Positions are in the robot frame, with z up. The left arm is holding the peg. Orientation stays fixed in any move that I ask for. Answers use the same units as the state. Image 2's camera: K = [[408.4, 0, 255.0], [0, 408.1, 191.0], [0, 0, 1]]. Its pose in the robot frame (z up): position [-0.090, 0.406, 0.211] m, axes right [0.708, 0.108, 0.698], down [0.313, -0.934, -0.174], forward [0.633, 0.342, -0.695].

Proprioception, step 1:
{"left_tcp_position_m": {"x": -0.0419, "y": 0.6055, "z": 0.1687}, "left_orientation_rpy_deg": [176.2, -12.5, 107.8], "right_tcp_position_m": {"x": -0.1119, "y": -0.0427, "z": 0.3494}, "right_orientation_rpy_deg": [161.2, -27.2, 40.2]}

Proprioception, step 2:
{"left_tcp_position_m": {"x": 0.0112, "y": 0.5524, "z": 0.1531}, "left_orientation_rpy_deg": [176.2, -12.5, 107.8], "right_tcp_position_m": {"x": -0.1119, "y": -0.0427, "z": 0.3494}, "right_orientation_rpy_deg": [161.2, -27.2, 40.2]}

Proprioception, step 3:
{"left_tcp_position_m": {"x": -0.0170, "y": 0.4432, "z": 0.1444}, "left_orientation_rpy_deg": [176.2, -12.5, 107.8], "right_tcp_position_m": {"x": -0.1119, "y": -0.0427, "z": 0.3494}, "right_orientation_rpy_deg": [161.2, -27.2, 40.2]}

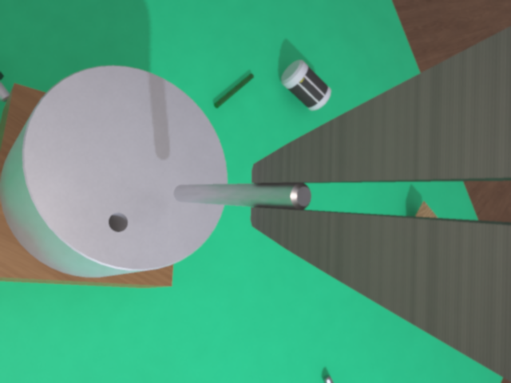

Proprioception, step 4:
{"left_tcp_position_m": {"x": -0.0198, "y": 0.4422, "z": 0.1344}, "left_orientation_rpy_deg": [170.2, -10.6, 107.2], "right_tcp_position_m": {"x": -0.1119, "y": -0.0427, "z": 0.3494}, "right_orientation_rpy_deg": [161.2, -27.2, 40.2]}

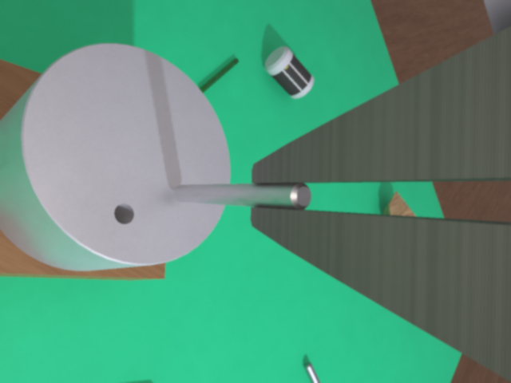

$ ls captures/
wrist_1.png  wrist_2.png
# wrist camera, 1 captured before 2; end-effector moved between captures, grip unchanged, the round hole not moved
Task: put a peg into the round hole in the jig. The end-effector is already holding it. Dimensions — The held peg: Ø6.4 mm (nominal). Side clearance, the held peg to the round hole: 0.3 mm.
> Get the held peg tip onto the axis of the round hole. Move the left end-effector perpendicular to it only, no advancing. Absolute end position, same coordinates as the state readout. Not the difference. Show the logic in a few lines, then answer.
Now at {"x": -0.0198, "y": 0.4422, "z": 0.1344}
Move by {"x": -0.0180, "y": -0.0127, "z": 0.0000}
x: -0.0198 - 0.0180 = -0.0378
y: 0.4422 - 0.0127 = 0.4295
z: 0.1344 + 0.0000 = 0.1344
=> {"x": -0.0378, "y": 0.4295, "z": 0.1344}
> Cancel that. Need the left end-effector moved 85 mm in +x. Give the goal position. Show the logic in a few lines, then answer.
Now at {"x": -0.0198, "y": 0.4422, "z": 0.1344}
Move by {"x": 0.0850, "y": 0.0000, "z": 0.0000}
x: -0.0198 + 0.0850 = 0.0652
y: 0.4422 + 0.0000 = 0.4422
z: 0.1344 + 0.0000 = 0.1344
=> {"x": 0.0652, "y": 0.4422, "z": 0.1344}
